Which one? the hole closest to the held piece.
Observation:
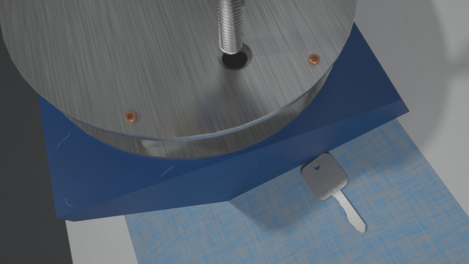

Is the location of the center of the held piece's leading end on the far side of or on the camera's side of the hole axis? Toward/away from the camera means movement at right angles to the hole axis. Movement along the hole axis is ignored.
far side
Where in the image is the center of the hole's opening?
x=234, y=55
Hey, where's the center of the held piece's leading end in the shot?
x=230, y=45
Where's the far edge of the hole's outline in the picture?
x=234, y=44
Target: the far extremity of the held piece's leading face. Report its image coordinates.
x=231, y=36
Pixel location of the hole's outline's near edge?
x=234, y=66
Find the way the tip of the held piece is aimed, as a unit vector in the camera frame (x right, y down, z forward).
[-0.01, 0.38, 0.93]
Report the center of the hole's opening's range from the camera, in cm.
14.2 cm
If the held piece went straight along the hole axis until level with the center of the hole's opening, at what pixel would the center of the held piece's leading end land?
x=230, y=50
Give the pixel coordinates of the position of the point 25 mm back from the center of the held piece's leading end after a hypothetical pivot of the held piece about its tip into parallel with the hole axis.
x=230, y=1
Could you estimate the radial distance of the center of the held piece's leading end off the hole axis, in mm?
3.2 mm
